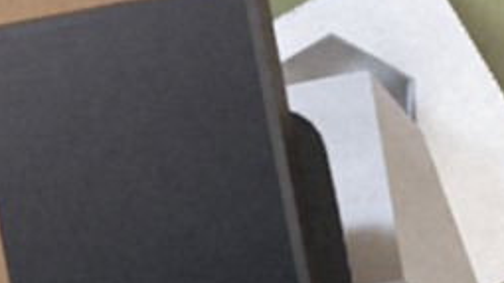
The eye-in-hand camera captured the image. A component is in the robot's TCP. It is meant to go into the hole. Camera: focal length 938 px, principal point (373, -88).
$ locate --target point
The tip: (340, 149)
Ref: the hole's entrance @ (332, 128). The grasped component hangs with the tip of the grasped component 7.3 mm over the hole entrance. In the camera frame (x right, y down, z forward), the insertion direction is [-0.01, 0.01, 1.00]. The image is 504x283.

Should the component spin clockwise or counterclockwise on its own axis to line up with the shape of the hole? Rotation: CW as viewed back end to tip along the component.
counterclockwise
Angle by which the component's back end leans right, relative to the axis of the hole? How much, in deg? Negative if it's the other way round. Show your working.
Tip at (340, 149)
30 mm back along its center line: (340, 186)
If it were straight, that would be at (336, 185)
The difference has a component of 4.1 px right
At about 4.83 px/mm, that's 4.1 / 4.83 = 0.8 mm
Its back end leans asin(0.8 / 30) = 2° that way, so its tip points left
Final answer: 2
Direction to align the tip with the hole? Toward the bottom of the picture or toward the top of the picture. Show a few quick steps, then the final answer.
Tip at (340, 149), hole at (332, 128)
Gap along the axis ≈ 7.3 mm
Pushed straight in, it lands at (341, 142)
Its miss has a component of 14.2 px toward the bottom of the picture
Scale that way ≈ 4.06 px/mm
Offset = 14.2 / 4.06 = 3.5 mm
Final answer: up
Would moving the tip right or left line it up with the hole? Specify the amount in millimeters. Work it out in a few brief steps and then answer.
Tip at (340, 149), hole at (332, 128)
Gap along the axis ≈ 7.3 mm
Pushed straight in, it lands at (341, 142)
Its miss has a component of 8.6 px right
Scale that way ≈ 4.05 px/mm
Offset = 8.6 / 4.05 = 2.1 mm
Final answer: 2.1 mm left
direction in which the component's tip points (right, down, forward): [-0.03, 0.00, 1.00]
